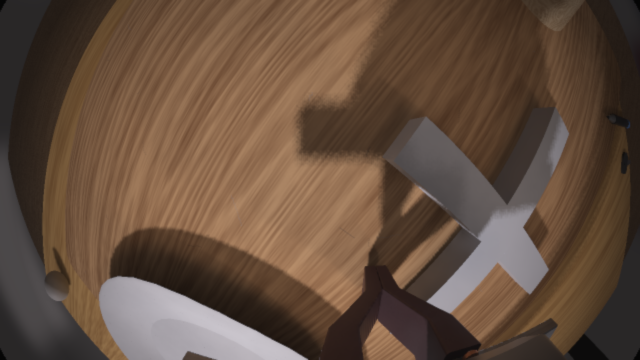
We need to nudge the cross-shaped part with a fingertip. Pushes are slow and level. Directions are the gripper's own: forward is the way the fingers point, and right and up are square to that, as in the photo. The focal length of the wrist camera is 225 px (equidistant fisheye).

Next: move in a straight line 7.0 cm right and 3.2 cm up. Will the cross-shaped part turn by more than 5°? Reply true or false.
false
